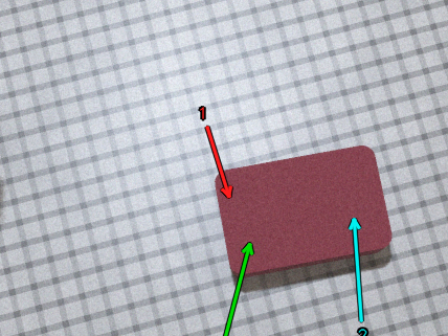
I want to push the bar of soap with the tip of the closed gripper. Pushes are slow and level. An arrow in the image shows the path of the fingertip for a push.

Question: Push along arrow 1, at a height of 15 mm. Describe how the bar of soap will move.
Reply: It slides, and turns counterclockwise by about 15° (seen from above).
